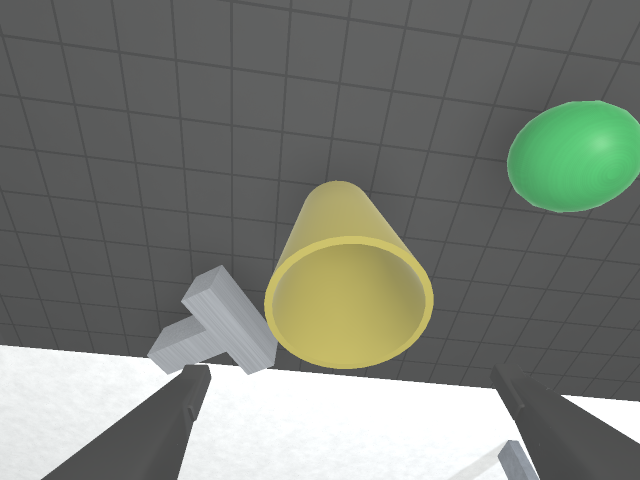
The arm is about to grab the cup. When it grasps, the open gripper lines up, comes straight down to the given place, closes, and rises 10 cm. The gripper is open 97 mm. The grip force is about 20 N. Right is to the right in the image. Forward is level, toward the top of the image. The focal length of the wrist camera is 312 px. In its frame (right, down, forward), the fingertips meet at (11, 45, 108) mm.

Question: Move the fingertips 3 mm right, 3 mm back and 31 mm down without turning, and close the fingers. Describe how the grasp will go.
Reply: The fingers miss it, and close on air.

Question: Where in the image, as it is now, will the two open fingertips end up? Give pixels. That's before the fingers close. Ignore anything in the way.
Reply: (241, 316) and (462, 316)
